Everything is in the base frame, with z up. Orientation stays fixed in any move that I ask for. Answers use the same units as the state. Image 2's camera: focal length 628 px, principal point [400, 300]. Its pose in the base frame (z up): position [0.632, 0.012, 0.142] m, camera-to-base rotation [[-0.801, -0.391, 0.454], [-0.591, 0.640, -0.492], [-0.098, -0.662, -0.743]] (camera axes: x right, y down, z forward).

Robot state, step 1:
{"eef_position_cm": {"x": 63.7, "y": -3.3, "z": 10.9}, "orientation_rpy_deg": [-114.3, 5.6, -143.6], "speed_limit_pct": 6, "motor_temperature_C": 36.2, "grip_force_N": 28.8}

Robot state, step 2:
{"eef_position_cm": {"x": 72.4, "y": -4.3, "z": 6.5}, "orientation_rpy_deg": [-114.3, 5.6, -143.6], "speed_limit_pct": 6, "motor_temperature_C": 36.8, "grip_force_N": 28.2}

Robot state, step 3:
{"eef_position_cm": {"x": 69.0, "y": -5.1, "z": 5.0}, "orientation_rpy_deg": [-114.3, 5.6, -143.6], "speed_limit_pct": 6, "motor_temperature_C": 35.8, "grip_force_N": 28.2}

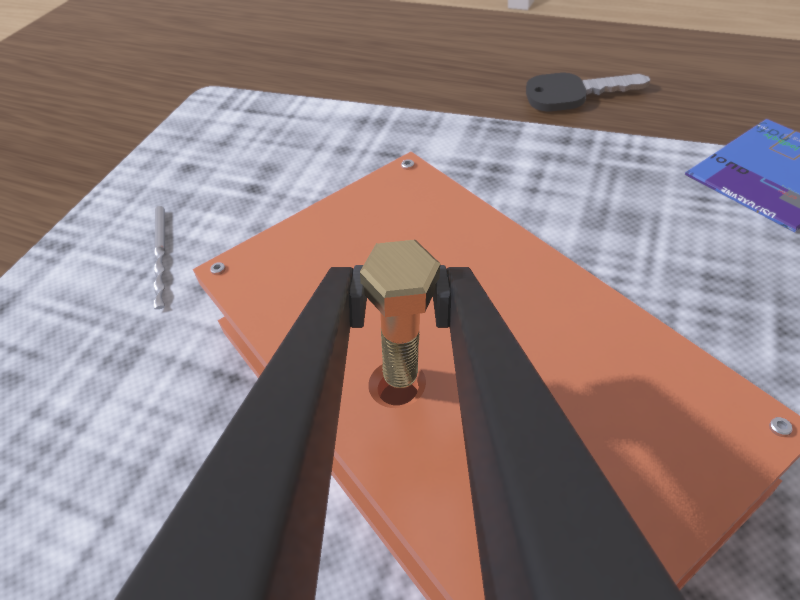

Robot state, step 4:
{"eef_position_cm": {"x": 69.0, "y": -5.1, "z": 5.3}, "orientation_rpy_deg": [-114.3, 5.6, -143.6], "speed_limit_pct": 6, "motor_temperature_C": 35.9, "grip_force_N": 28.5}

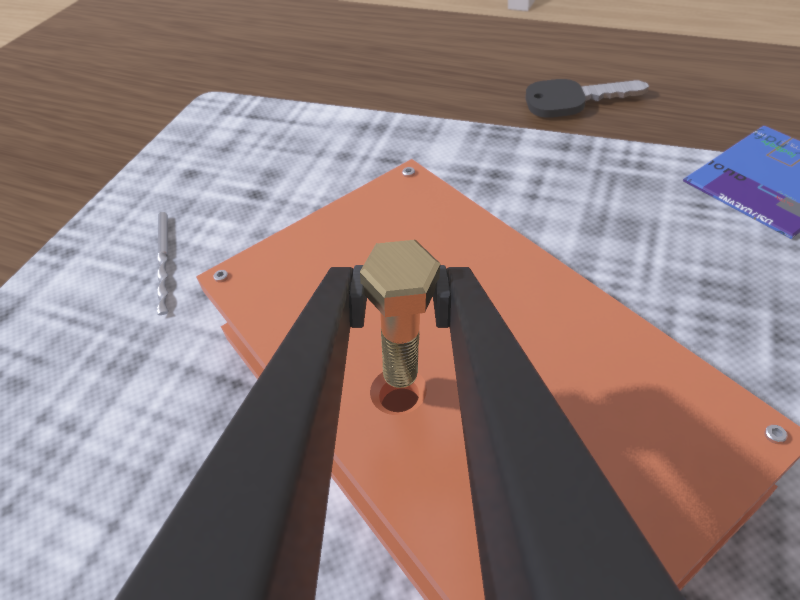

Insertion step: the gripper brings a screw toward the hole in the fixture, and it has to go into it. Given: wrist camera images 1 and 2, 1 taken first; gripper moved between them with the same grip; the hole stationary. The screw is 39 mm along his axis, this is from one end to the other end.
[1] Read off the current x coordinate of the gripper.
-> 69.0

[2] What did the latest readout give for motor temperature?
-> 35.9 C

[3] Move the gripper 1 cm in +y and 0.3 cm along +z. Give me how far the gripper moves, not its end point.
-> {"x": 0.0, "y": 1.0, "z": 0.3}
